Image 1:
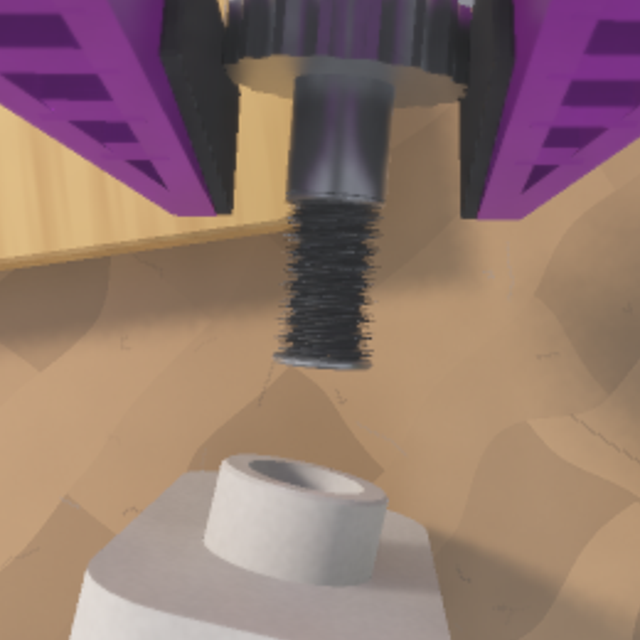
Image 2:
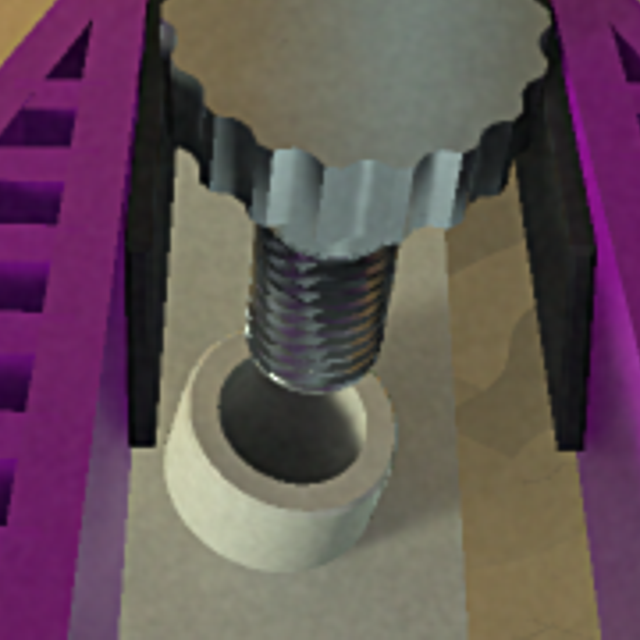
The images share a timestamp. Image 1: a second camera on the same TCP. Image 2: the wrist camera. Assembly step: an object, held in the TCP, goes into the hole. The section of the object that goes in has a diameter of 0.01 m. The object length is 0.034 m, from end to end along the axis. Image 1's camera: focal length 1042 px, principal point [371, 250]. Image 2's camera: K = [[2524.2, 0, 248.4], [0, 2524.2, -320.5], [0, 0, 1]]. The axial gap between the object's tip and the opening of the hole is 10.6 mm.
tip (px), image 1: [322, 365]
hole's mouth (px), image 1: [306, 476]
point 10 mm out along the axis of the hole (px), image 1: [330, 373]
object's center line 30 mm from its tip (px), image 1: [347, 52]
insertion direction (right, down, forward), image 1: [-0.22, 0.97, -0.04]
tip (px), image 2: [313, 336]
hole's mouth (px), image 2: [292, 415]
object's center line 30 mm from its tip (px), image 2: [351, 57]
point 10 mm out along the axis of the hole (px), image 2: [323, 337]
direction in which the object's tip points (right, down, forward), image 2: [-0.06, 0.75, 0.65]
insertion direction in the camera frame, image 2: [-0.21, 0.74, 0.64]
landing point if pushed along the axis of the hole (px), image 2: [280, 420]
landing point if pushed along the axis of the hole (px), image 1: [296, 475]
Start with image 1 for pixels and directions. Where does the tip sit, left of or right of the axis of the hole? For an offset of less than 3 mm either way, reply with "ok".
ok
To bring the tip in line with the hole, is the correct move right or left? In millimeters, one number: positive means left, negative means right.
-0.9
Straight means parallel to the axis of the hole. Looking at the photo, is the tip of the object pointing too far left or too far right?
It's pointing too far right.
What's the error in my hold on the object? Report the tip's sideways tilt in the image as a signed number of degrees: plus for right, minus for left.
8°
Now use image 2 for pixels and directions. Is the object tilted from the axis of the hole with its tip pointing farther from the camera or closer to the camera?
farther
